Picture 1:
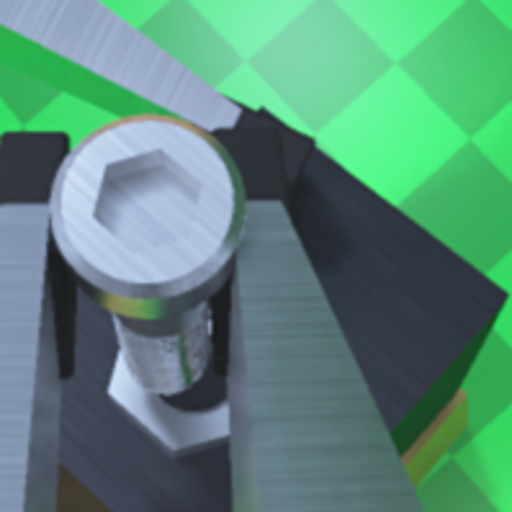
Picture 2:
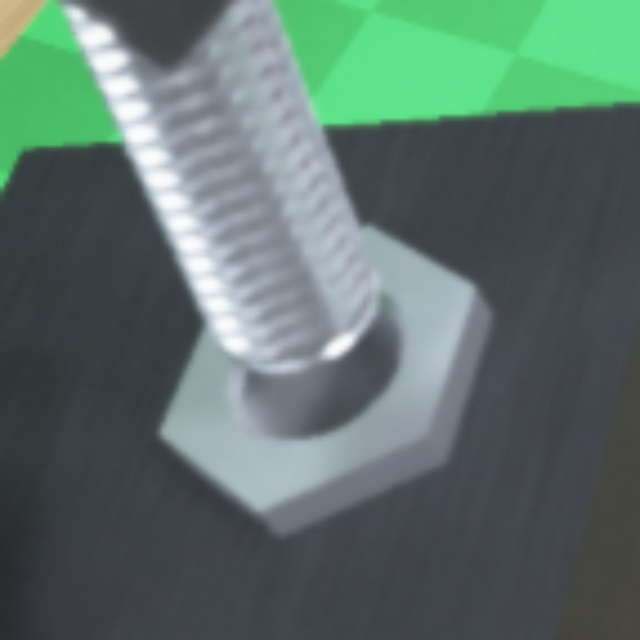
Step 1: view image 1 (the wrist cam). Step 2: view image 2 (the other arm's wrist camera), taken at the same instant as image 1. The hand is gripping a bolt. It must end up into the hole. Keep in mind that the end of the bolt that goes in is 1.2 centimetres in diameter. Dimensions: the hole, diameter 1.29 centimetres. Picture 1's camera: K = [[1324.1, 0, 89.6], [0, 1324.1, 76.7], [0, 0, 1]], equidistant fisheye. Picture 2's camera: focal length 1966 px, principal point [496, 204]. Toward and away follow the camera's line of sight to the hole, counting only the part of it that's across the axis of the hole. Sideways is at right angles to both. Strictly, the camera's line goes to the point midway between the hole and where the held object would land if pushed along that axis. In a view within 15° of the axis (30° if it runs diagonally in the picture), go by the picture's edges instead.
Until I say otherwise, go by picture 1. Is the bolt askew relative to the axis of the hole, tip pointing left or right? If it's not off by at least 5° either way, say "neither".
neither

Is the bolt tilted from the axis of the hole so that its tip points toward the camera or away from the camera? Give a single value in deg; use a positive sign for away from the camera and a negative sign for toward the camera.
10

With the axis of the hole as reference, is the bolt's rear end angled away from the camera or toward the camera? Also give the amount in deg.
toward, 10°

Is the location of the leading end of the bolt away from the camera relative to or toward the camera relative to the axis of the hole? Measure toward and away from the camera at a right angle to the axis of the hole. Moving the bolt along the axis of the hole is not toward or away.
toward
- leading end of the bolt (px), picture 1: [165, 354]
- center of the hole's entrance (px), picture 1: [194, 369]
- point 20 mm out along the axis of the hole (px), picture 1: [197, 312]
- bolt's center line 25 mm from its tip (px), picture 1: [160, 307]
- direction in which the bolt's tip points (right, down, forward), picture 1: [0.08, 0.42, 0.90]
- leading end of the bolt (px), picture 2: [298, 313]
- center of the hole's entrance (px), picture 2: [316, 361]
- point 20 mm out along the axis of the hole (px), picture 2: [186, 184]
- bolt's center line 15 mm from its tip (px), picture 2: [232, 155]
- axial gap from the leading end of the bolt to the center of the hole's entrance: 8.6 mm
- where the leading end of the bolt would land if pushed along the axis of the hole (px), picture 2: [350, 385]
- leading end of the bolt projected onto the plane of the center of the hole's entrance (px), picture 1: [165, 376]
